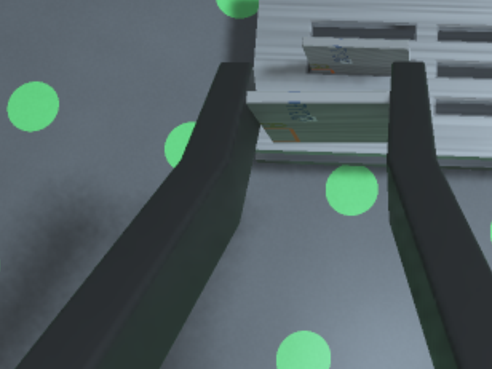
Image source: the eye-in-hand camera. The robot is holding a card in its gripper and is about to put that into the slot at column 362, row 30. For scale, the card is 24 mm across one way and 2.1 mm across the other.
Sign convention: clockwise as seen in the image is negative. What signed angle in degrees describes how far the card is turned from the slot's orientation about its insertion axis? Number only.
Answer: 2.1
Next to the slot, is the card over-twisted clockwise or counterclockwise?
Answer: counterclockwise
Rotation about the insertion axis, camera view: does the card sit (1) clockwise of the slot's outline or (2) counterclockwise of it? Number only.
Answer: 2
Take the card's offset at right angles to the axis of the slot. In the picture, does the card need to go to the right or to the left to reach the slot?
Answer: It needs to go to the right.
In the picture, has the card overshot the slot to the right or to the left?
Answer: It has overshot to the left.
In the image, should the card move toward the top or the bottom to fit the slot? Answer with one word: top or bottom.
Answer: top
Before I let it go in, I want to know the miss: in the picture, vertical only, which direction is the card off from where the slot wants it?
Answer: Down
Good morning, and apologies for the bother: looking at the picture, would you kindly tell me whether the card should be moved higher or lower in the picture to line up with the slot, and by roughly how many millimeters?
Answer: Higher, by 37 mm
